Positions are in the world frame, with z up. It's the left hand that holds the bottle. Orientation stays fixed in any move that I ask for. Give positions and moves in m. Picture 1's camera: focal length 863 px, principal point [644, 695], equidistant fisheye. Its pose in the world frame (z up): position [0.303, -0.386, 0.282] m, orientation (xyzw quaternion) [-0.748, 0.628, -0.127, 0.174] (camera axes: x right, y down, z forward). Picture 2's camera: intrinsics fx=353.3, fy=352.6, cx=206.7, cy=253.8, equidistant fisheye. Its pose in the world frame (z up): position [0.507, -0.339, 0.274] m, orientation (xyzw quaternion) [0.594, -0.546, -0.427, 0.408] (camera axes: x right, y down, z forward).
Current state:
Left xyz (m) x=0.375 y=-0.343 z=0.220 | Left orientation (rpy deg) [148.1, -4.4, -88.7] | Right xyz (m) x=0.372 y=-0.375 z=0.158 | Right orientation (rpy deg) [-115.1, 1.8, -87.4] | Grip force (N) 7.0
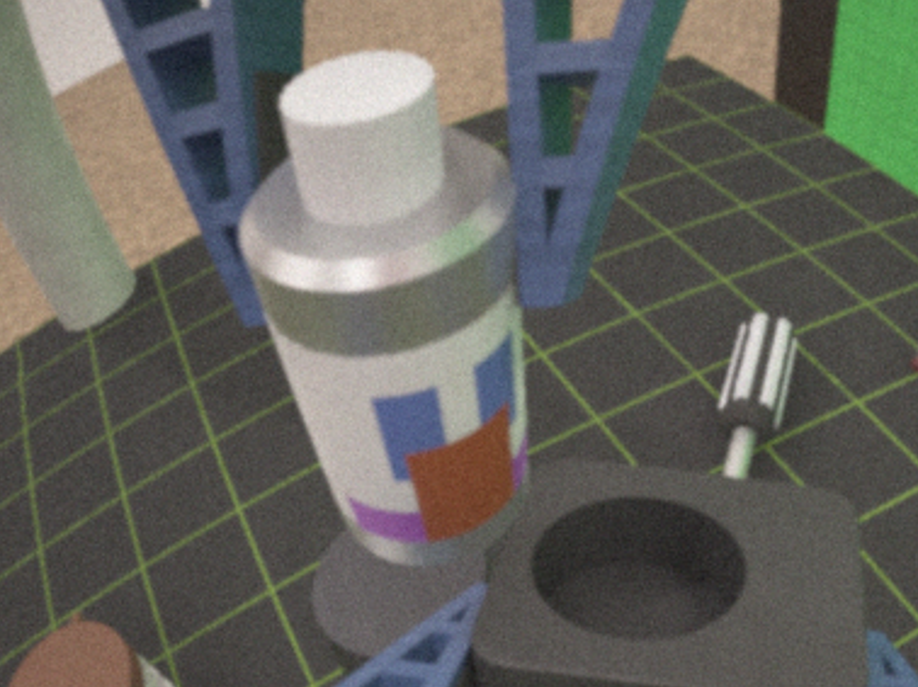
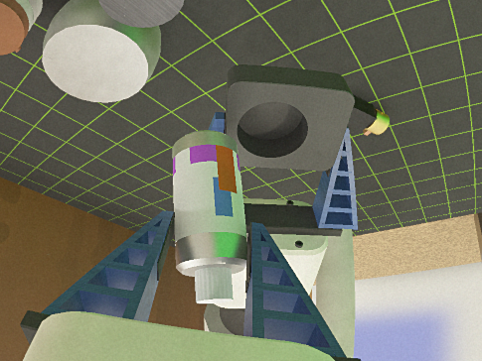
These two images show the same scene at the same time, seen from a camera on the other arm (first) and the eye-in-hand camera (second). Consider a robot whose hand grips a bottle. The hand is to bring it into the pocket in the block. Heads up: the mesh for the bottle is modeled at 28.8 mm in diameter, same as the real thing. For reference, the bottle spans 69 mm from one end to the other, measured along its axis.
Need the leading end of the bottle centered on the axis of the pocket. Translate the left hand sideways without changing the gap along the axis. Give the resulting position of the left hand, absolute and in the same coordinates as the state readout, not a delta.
x=0.377 y=-0.374 z=0.219
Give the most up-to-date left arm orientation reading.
[148.1, -4.4, -88.7]
